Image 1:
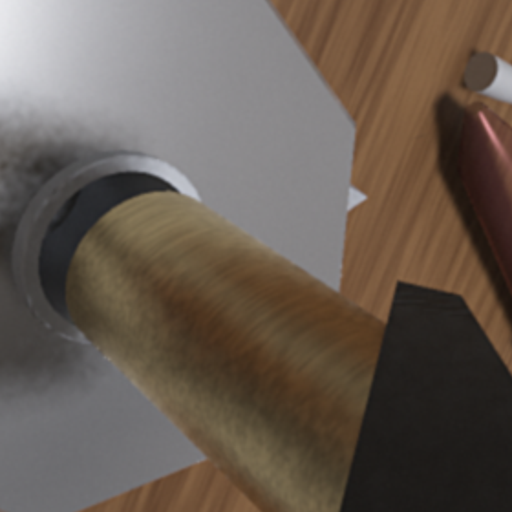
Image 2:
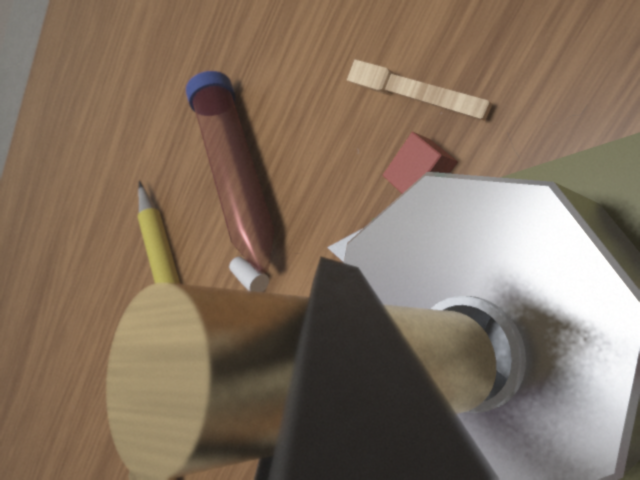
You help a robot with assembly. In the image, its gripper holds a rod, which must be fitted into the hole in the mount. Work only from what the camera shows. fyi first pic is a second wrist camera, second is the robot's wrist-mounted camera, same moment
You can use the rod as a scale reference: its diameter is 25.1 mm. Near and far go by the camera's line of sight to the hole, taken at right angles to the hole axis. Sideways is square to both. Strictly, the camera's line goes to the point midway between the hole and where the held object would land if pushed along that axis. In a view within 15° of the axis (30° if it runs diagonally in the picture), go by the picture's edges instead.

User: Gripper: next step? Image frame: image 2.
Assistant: Swing the rod's rear end 3 deg toward the bottom of the picture and 3 deg further from the camera, pivoting on its tip. Shift the rod 1.2 mm toward the top of the picture and 0.7 mm further from the camera. Then guide it straight in.
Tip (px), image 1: (150, 272)
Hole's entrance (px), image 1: (122, 252)
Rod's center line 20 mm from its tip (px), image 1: (228, 335)
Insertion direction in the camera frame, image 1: [-0.71, -0.31, 0.63]
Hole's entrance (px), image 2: (463, 353)
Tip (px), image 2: (448, 360)
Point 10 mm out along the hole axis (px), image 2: (444, 356)
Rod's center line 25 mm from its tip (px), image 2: (393, 364)
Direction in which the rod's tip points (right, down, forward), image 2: [0.66, 0.16, 0.73]
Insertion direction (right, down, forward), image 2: [0.69, 0.10, 0.72]
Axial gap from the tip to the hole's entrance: 10.3 mm
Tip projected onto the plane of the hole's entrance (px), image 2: (467, 357)
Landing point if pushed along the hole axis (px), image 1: (115, 249)
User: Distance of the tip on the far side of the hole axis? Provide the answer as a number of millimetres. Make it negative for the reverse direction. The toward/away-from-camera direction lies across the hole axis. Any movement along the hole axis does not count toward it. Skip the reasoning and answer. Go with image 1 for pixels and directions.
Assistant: -1.3
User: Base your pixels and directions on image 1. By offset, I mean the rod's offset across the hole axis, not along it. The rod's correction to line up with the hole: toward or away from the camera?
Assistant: Away
